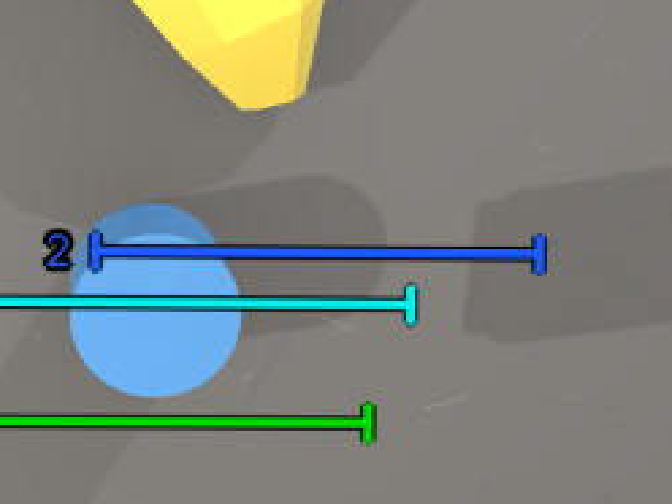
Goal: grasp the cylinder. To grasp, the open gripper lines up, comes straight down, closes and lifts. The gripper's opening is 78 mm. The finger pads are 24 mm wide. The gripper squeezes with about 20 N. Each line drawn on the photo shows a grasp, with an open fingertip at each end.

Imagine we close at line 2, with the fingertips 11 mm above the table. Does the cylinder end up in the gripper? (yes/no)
no
